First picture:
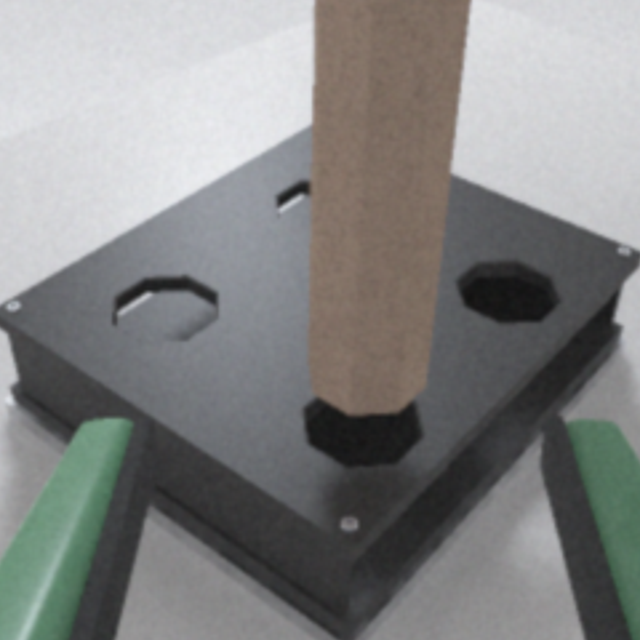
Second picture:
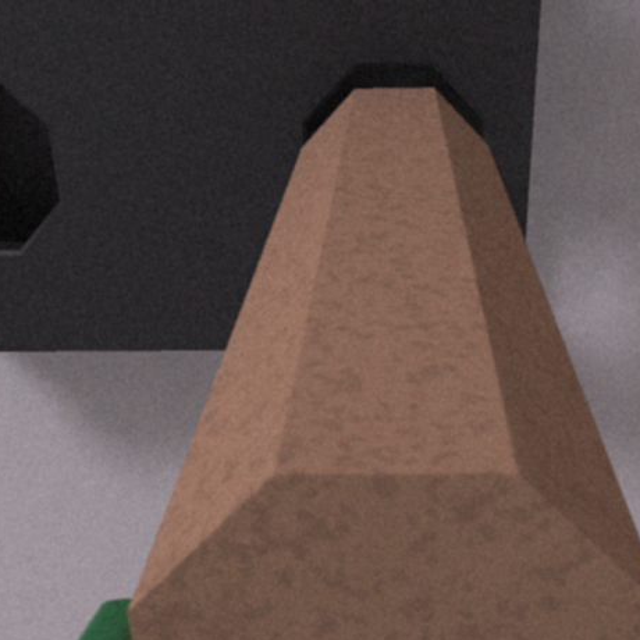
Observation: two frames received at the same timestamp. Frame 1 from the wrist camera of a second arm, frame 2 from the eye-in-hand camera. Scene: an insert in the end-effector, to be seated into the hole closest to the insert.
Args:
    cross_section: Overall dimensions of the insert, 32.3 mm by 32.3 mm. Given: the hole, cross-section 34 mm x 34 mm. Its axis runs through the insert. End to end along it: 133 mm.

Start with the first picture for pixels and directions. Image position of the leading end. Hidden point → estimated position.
[366, 373]
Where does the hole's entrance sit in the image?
[363, 422]
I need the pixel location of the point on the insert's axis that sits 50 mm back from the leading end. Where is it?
[375, 230]
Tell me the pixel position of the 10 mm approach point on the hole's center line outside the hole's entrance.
[364, 398]
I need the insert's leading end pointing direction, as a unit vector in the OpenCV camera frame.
[-0.02, 0.77, 0.64]
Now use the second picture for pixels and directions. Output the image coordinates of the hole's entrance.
[395, 161]
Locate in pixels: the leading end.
[394, 185]
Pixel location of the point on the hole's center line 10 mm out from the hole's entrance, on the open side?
[395, 173]
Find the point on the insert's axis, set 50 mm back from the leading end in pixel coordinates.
[395, 276]
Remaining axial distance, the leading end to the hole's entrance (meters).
0.0197 m
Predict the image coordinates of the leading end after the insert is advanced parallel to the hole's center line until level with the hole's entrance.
[394, 161]
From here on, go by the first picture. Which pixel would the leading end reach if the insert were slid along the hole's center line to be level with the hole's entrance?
[363, 422]
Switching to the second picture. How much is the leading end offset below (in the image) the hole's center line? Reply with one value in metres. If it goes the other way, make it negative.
0.0000
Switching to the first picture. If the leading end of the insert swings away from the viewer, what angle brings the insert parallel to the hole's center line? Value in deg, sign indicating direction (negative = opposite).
+0.1
